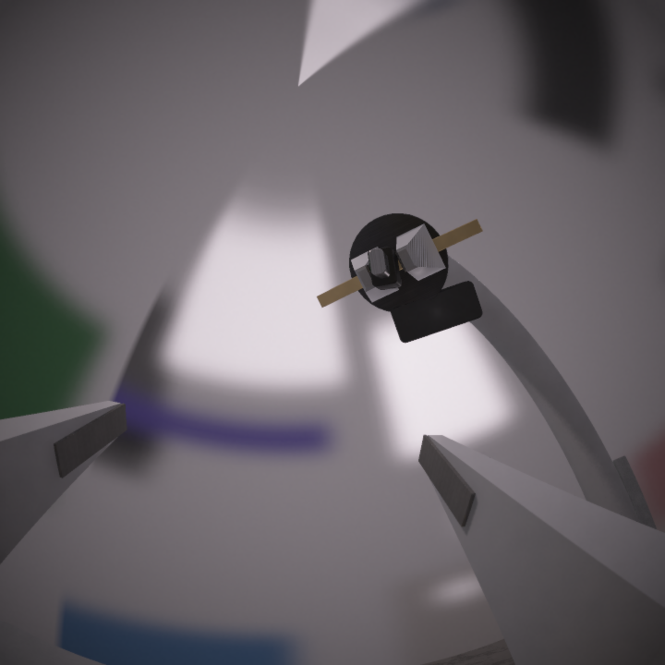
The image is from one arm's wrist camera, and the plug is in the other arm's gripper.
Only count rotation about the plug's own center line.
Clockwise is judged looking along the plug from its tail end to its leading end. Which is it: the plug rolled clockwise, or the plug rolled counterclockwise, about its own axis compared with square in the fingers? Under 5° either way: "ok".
Counterclockwise
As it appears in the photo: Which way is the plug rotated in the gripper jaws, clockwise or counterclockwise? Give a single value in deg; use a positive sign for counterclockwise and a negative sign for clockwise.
-15.6
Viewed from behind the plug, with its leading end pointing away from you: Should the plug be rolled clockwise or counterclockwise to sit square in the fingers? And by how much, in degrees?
Clockwise, 15.6°
